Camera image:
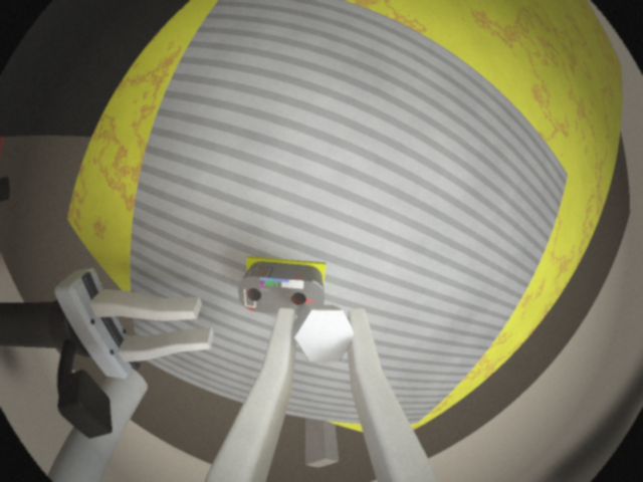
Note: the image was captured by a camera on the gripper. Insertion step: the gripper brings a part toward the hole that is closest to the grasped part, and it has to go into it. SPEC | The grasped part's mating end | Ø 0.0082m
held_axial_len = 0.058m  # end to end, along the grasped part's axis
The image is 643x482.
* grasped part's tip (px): [302, 310]
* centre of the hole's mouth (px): [298, 298]
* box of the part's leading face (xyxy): [295, 304, 308, 317]
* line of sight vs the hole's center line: 31 degrees
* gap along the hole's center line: 11.5 mm
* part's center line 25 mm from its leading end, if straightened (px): [300, 337]
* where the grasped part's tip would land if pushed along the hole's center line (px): [302, 301]

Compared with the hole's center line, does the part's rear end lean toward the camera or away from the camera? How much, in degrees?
25 degrees toward

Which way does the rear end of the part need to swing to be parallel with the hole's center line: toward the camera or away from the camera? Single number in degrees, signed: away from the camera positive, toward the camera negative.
25

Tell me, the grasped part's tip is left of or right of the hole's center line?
right

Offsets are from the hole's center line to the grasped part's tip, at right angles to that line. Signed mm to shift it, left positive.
2.8 mm

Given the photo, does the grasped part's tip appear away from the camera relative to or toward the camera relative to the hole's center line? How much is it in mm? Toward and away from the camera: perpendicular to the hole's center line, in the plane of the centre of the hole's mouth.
1.4 mm away

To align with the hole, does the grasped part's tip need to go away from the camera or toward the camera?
toward

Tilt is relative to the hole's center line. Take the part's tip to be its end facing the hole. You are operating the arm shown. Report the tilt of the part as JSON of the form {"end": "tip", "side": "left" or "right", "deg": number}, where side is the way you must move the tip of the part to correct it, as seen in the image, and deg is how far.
{"end": "tip", "side": "right", "deg": 9}
